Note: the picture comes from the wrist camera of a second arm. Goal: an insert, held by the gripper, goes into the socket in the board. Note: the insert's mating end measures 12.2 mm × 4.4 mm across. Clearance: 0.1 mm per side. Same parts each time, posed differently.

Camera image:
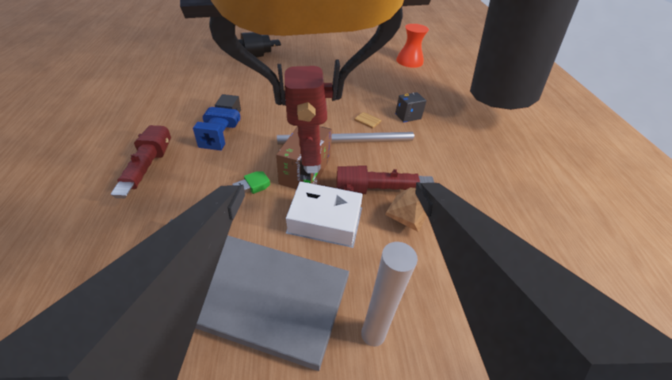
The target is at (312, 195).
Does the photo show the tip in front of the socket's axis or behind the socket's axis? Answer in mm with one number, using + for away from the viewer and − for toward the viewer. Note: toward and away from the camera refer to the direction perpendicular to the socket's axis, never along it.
2.8

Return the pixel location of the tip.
(312, 170)

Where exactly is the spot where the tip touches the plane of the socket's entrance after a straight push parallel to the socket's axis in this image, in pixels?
(313, 193)

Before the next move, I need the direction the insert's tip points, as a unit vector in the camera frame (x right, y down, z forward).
[-0.01, 0.51, 0.86]

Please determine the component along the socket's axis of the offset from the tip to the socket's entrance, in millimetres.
27.1 mm

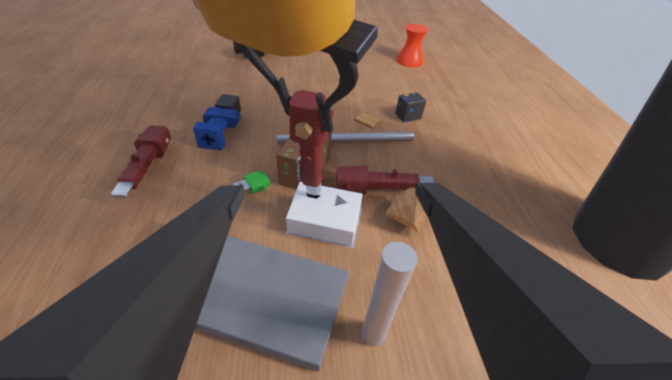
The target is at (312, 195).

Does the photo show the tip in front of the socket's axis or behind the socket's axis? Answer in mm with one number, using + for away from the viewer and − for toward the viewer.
0.0

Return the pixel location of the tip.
(312, 192)

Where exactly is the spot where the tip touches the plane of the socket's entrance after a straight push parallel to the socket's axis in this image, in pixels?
(312, 195)

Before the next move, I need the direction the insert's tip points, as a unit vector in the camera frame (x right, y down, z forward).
[-0.02, 0.64, 0.77]

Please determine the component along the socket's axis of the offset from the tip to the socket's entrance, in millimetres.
4.4 mm

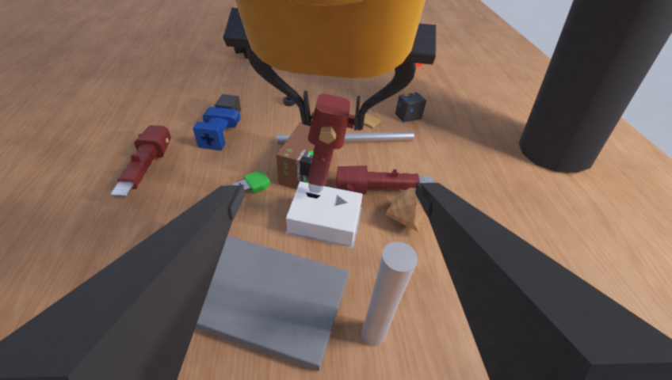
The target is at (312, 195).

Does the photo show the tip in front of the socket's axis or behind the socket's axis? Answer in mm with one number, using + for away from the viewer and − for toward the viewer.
2.1

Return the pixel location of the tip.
(315, 190)

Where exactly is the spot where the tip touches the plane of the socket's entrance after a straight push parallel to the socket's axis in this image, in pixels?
(315, 193)

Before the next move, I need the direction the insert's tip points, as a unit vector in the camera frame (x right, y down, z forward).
[-0.17, 0.58, 0.79]

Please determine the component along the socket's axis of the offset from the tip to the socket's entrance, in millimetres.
4.5 mm

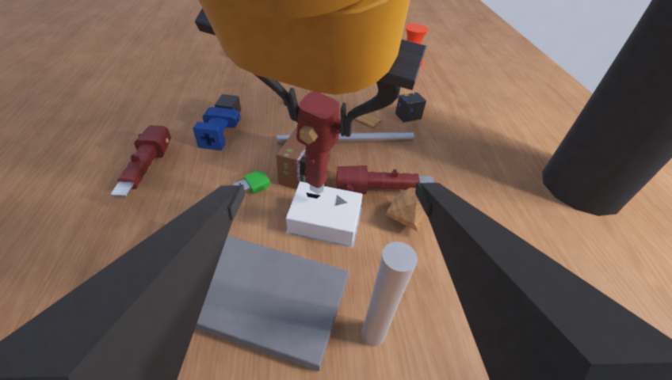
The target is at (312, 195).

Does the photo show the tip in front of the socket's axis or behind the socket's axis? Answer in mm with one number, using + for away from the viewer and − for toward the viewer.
-3.6

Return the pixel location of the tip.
(315, 190)

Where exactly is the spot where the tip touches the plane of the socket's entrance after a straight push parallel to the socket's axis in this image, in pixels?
(315, 199)

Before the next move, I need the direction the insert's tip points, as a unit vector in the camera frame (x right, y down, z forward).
[-0.08, 0.55, 0.83]

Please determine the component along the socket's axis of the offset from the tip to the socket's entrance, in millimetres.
11.5 mm

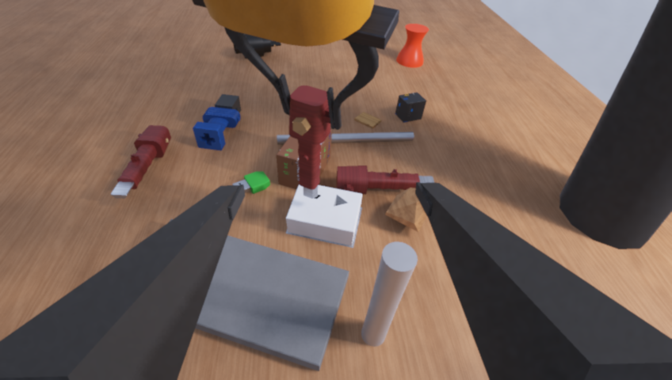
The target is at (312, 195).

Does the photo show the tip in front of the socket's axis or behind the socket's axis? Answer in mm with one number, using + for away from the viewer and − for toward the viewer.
-7.7

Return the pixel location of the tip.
(309, 195)

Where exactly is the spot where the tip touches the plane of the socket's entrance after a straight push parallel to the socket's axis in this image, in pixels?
(309, 203)

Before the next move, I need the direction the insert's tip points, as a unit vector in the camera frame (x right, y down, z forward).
[-0.06, 0.67, 0.74]

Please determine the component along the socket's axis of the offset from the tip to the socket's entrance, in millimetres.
10.8 mm

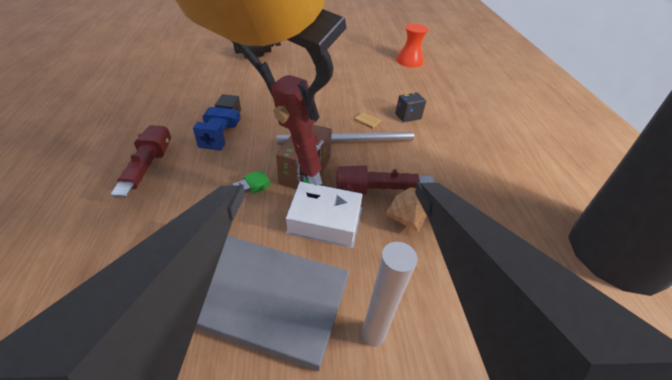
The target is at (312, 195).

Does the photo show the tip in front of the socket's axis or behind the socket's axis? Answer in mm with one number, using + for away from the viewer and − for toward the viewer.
5.4

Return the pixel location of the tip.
(314, 182)

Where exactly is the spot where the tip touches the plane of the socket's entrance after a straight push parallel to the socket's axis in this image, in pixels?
(314, 190)

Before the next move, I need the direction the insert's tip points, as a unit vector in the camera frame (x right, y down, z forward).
[0.13, 0.66, 0.74]

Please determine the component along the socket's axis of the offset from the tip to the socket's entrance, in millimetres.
10.2 mm

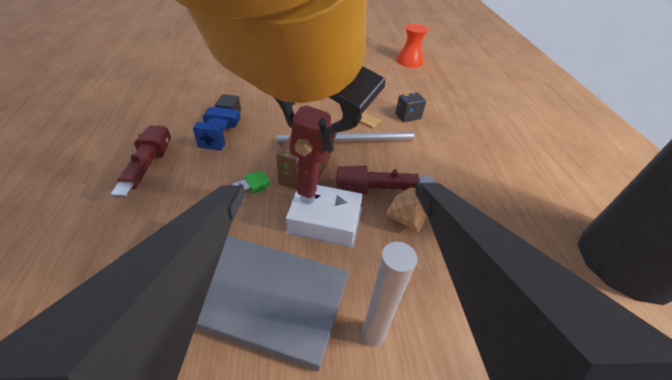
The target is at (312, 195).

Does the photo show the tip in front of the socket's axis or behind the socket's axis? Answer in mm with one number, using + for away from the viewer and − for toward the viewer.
-5.6

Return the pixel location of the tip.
(306, 200)

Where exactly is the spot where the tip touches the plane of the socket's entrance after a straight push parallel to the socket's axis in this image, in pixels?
(306, 201)

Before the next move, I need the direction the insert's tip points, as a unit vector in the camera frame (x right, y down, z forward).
[-0.11, 0.58, 0.81]

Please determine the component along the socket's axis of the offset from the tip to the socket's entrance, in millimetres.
1.2 mm

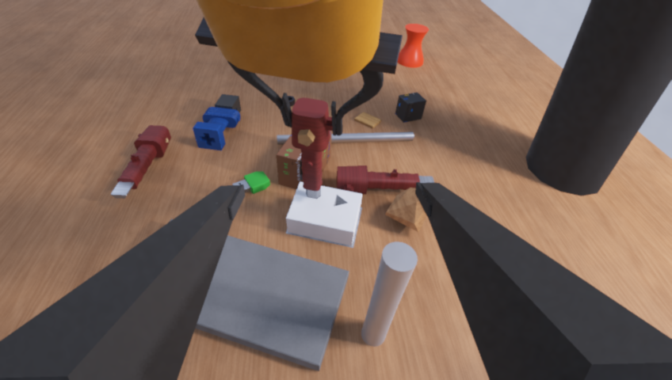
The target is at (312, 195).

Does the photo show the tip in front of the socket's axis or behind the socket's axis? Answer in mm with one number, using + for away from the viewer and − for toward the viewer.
0.0

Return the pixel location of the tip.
(312, 195)

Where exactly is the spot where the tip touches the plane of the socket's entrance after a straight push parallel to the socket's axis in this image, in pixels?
(312, 195)

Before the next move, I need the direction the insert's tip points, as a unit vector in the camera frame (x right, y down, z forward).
[-0.04, 0.62, 0.78]

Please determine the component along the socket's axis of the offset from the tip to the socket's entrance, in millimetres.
0.2 mm
